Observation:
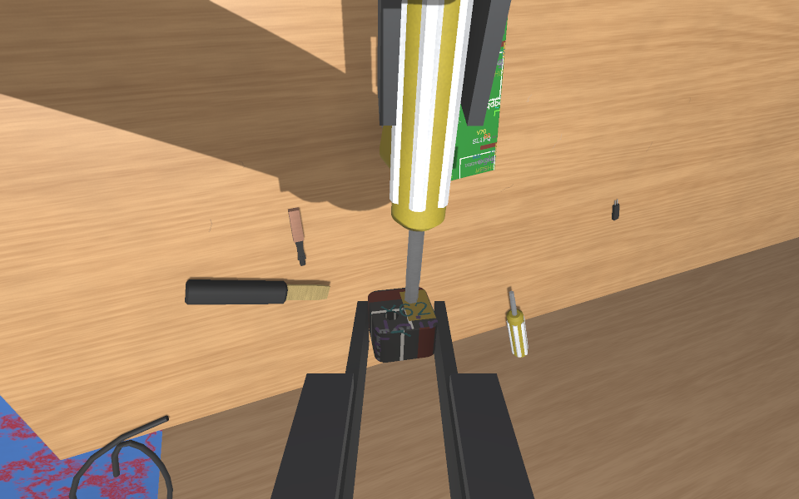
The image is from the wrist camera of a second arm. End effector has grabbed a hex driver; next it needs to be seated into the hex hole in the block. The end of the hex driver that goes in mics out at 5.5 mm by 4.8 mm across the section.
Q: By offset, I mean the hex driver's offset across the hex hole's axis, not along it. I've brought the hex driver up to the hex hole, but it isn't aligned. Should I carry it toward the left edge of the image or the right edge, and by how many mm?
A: The left edge, 7.5 mm

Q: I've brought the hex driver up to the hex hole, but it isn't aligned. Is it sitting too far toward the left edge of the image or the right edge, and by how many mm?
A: The right edge, 7.5 mm

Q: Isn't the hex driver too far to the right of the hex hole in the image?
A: Yes

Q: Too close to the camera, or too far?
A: Too far.

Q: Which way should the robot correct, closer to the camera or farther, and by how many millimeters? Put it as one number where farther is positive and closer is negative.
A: -2.8 mm

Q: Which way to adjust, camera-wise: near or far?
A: Near.

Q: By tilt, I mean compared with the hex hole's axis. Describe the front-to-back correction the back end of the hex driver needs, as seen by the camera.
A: Leaning away from the camera

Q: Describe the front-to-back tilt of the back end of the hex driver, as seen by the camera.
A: Leaning toward the camera
